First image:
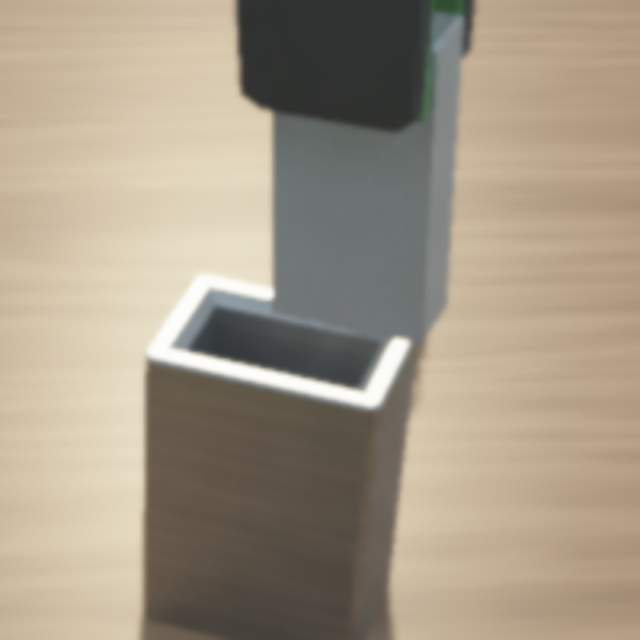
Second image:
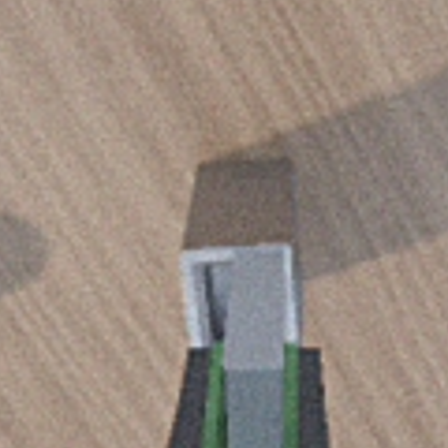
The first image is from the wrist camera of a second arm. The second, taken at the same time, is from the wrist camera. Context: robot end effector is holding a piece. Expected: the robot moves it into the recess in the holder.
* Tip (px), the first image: (359, 312)
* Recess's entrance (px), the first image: (284, 337)
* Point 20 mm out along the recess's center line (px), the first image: (295, 167)
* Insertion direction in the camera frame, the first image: [-0.04, 0.75, 0.66]
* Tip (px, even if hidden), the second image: (260, 293)
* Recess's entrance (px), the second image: (242, 322)
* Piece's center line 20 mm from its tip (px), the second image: (256, 370)
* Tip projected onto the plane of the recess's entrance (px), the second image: (261, 270)
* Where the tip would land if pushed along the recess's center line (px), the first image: (353, 374)
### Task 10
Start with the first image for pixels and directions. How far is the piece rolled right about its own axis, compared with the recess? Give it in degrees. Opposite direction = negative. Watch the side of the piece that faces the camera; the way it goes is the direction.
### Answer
-4
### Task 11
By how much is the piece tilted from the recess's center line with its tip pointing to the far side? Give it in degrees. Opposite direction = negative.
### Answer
-1
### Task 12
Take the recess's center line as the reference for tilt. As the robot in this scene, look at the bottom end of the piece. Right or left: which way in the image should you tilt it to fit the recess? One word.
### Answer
left
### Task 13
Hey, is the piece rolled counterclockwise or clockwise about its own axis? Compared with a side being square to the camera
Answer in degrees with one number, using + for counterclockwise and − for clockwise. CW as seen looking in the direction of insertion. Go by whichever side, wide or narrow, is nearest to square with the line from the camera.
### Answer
-19
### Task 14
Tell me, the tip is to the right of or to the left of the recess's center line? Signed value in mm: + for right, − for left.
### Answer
7.5
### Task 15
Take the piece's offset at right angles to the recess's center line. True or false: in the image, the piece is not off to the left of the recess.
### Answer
True
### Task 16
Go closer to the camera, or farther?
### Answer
Farther.
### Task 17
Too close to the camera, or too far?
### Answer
Too close.
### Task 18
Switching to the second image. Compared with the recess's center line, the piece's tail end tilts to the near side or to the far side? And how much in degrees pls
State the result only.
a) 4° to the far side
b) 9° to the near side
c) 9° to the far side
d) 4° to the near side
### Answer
a
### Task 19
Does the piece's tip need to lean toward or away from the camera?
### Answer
It needs to lean away from the camera.
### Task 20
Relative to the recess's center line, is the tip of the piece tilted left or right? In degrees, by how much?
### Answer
0°
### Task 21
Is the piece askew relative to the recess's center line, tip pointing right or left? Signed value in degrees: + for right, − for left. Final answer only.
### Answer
0
